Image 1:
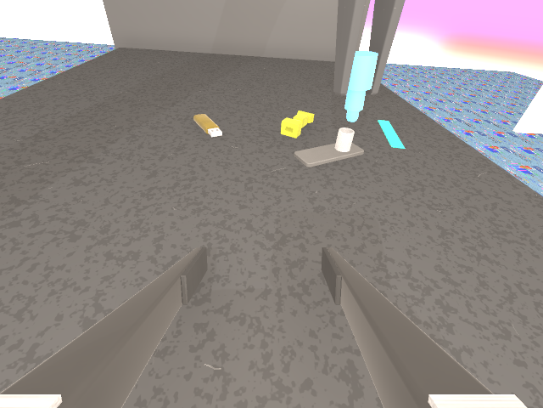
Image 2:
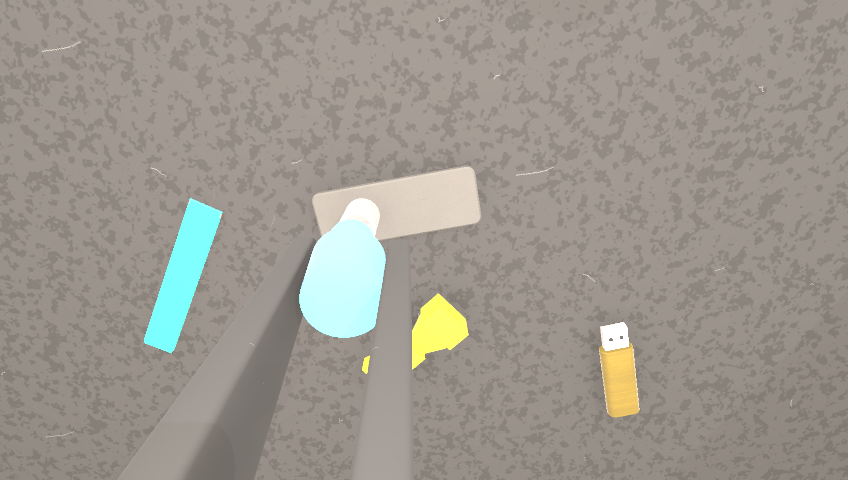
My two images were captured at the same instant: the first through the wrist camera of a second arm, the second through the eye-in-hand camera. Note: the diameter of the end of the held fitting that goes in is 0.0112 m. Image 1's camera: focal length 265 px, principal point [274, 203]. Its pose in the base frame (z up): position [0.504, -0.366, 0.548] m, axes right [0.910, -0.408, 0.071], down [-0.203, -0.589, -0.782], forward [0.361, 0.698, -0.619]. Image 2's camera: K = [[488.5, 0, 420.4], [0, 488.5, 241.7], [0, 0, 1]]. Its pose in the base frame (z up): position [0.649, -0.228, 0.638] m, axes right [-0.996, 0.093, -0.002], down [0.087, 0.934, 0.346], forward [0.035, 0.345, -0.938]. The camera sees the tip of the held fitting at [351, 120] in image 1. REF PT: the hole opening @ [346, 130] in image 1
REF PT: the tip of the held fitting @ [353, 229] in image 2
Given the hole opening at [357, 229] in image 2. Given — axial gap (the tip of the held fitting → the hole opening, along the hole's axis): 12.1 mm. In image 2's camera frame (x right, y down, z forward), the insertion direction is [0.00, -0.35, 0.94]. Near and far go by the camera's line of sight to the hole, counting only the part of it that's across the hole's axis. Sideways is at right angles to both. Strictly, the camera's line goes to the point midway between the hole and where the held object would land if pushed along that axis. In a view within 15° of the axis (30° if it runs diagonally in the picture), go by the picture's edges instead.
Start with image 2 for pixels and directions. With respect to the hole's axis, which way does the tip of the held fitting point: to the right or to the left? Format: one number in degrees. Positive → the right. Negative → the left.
-5.1
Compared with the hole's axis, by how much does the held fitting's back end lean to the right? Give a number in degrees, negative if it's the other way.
5.1
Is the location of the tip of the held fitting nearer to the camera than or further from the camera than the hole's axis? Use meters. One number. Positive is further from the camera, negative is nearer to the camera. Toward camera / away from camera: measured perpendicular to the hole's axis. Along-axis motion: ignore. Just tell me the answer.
-0.0036
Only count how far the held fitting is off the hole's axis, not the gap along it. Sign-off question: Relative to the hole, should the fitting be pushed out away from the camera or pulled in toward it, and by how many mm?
Out away from the camera, 3.6 mm
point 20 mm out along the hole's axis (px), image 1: [351, 110]
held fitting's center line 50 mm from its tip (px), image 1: [361, 63]
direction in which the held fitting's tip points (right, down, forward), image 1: [0.02, 0.78, 0.62]
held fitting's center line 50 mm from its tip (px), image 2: [345, 288]
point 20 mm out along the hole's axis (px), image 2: [350, 246]
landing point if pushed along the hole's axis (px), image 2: [356, 220]
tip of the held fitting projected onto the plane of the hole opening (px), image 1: [348, 132]
